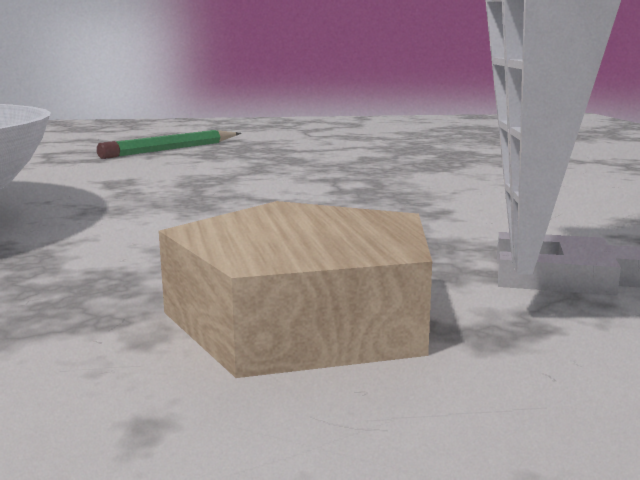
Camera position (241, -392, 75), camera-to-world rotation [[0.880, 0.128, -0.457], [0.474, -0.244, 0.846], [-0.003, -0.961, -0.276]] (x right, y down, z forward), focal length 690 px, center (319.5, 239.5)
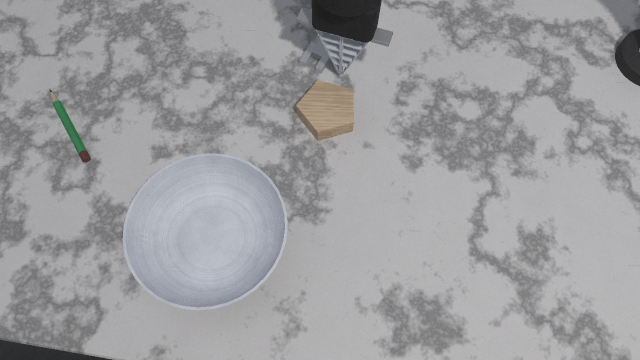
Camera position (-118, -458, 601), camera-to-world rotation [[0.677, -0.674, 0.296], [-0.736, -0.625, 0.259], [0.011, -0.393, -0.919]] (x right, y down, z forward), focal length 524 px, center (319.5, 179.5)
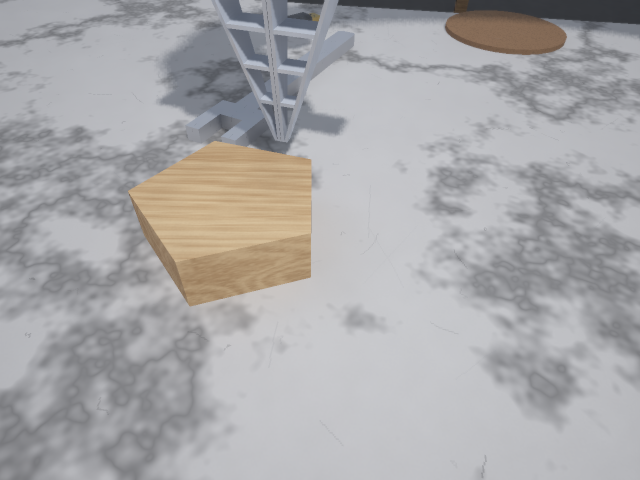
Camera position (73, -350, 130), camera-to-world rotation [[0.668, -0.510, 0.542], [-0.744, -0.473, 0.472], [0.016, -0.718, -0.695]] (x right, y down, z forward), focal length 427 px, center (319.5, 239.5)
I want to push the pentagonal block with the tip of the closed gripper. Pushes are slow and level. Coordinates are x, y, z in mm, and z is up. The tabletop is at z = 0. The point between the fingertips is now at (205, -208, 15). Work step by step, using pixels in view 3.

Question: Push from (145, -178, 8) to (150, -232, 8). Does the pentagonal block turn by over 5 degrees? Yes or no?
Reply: Center of mass: (233, 215)
Path: (149, 176) to (230, 221)
The line of the push goes through the center of mass.
That leaves almost no lever to turn it.
Answer: No
